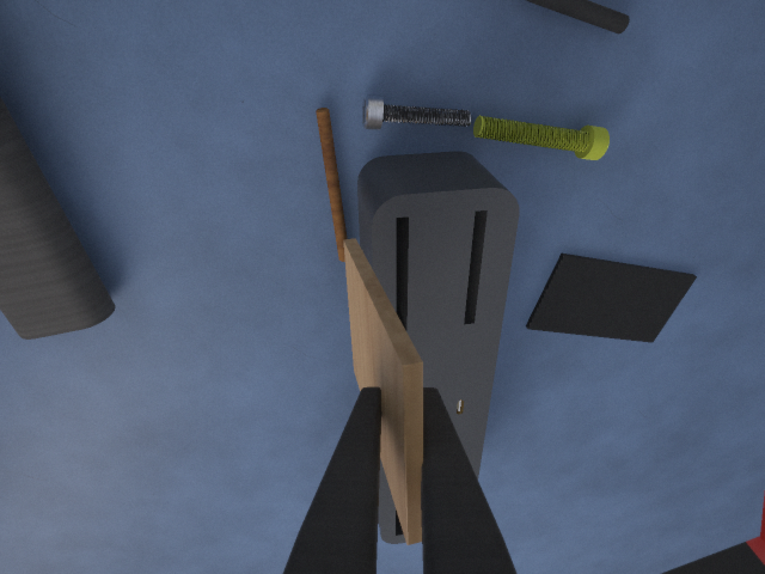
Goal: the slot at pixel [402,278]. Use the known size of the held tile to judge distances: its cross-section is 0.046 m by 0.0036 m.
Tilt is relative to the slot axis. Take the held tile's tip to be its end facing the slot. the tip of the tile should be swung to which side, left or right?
right
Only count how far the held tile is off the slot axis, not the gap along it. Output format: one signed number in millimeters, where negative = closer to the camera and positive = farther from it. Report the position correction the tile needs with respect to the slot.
5.2
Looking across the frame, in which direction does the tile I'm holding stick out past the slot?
To the left.
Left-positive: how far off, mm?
17.7 mm
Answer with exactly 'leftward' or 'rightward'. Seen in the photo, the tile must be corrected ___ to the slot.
rightward
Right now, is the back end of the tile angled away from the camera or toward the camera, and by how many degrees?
Toward the camera, 6 degrees
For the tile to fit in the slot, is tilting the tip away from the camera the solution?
No
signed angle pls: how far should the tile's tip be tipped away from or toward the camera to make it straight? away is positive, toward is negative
-6°
